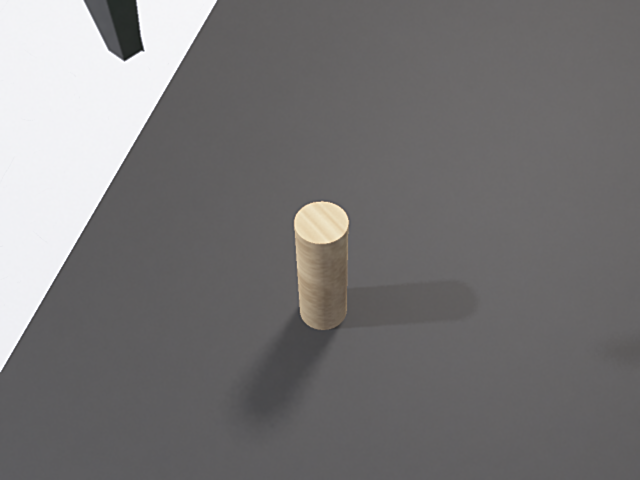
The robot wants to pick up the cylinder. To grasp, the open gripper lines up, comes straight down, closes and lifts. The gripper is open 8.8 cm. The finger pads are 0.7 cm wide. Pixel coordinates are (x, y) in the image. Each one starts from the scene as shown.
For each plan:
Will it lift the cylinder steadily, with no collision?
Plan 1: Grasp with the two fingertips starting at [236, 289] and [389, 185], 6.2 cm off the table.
Yes
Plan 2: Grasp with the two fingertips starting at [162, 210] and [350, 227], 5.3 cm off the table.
No
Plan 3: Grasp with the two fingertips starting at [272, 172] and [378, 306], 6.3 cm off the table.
Yes
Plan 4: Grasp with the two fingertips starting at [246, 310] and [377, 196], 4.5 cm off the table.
Yes
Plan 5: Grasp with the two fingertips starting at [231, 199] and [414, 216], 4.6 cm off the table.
No
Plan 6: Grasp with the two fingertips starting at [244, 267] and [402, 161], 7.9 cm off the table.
No
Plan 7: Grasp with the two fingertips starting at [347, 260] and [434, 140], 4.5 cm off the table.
No
